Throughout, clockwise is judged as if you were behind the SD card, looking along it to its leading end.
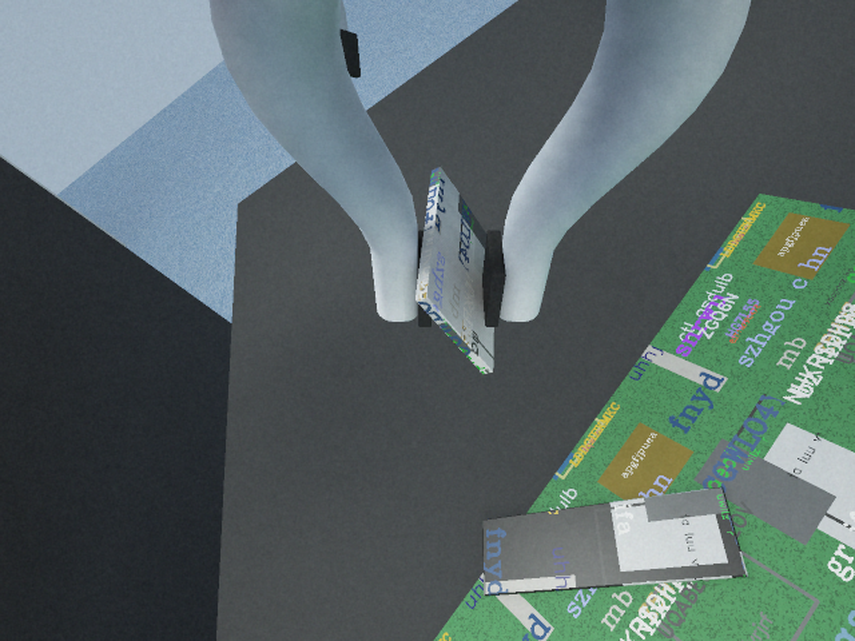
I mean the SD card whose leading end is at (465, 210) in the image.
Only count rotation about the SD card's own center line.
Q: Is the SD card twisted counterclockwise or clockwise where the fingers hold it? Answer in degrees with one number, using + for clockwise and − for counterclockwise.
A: -31
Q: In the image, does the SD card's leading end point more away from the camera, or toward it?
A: Away
